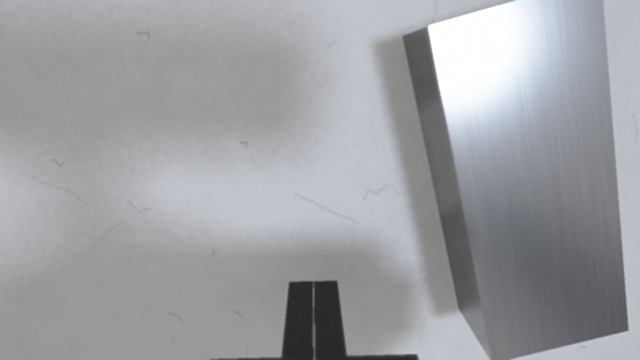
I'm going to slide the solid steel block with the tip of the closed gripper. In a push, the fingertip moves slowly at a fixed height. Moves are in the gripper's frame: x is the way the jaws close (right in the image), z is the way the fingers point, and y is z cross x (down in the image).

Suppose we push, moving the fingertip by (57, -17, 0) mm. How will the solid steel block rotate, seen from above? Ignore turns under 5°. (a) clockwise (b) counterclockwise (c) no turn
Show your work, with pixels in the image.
The push goes from (313, 296) to (549, 228).
In the image, it goes mostly right.
The center of mass is at (513, 181). Projected to the push's height, it's at (503, 175).
The push's line passes below the center of mass.
Pushing right, below the center of mass, turns it counterclockwise.
Answer: b

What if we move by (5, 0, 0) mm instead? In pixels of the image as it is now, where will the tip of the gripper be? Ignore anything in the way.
(332, 295)

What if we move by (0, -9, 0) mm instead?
(312, 261)

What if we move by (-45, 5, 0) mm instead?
(131, 316)

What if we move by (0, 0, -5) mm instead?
(313, 307)
